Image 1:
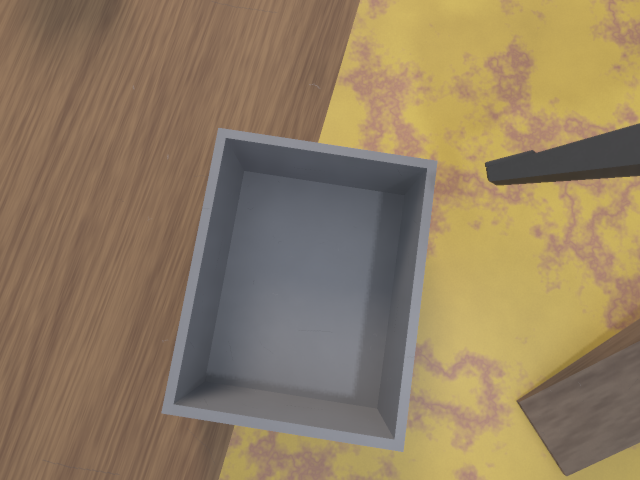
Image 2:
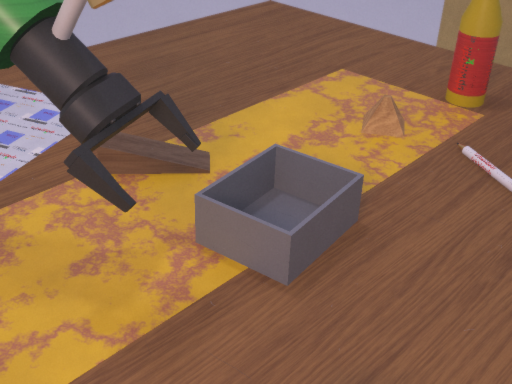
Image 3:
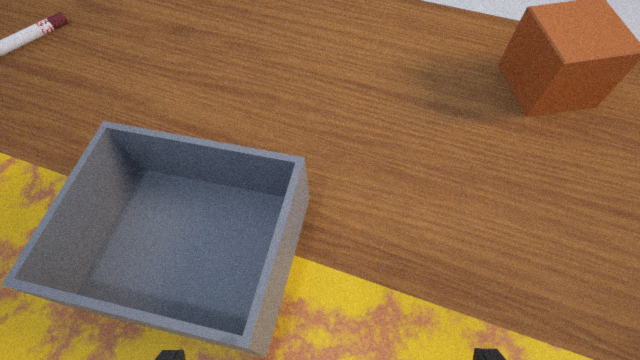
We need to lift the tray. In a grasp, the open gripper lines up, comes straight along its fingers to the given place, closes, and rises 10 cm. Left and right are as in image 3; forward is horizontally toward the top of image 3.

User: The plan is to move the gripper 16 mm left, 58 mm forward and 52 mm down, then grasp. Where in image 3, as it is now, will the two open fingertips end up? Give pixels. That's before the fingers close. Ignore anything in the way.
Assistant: [207, 242] and [386, 240]

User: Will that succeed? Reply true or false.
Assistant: true

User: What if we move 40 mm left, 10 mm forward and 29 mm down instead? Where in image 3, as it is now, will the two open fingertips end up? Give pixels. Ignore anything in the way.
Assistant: [116, 335] and [343, 334]

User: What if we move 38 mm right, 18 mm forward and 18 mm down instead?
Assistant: [305, 311] and [547, 309]

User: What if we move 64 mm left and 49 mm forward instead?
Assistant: [47, 221] and [282, 218]

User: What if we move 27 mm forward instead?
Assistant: [198, 277] and [458, 274]

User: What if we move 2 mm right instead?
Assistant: [192, 358] and [479, 356]

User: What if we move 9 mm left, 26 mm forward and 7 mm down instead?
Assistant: [179, 282] and [427, 280]
